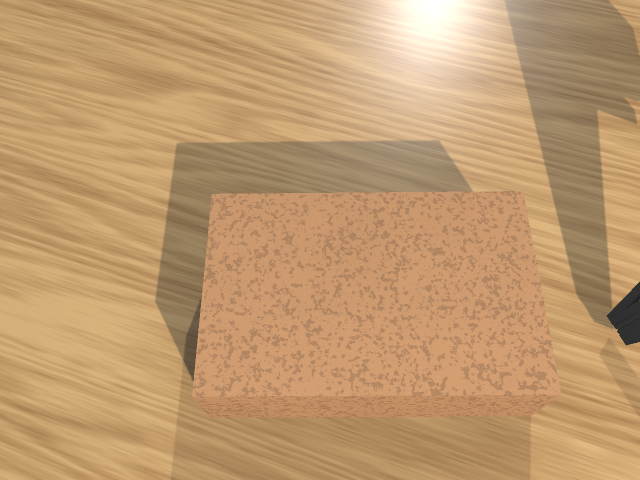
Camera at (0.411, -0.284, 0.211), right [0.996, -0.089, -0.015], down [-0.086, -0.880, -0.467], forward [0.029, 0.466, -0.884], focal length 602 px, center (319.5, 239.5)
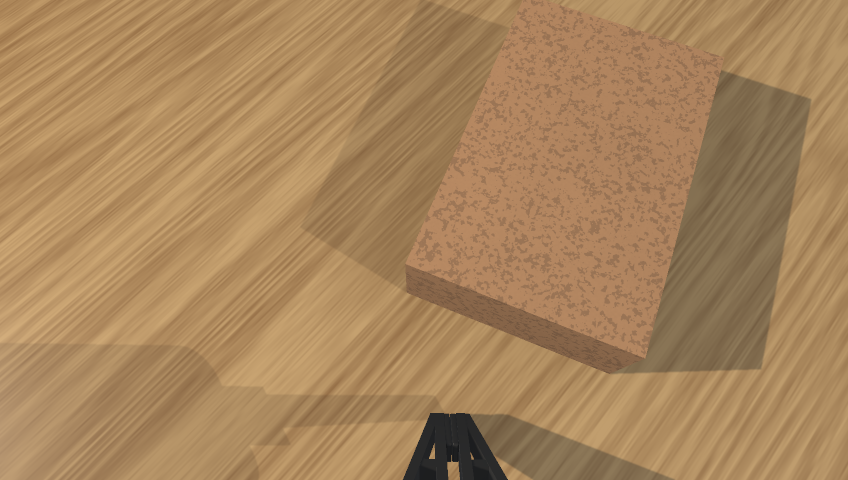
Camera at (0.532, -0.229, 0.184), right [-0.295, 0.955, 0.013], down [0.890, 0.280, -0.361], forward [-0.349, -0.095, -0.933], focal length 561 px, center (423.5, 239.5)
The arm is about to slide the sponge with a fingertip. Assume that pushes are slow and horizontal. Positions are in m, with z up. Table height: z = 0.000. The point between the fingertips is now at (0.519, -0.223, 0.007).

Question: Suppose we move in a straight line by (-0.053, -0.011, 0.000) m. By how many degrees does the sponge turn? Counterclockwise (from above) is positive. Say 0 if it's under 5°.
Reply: -10

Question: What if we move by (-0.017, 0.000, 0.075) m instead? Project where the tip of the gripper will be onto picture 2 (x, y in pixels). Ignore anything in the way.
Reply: (496, 308)
